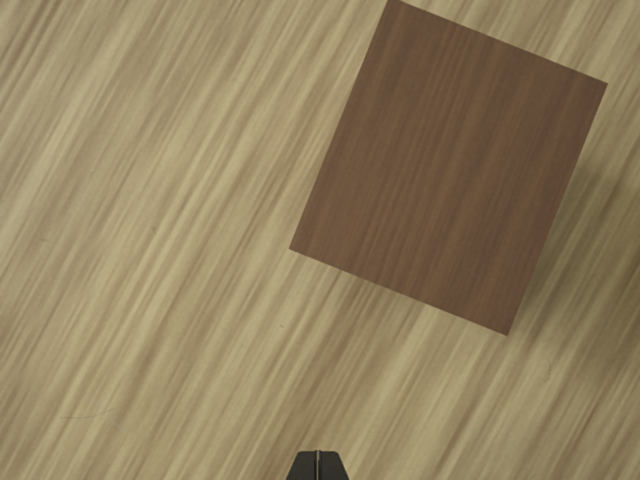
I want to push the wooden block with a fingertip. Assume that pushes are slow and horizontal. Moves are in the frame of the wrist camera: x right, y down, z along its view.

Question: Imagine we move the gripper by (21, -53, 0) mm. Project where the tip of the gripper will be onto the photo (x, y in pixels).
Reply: (398, 250)

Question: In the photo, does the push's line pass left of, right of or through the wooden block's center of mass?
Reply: Through it

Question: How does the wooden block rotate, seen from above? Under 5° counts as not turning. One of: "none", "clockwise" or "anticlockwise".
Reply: none
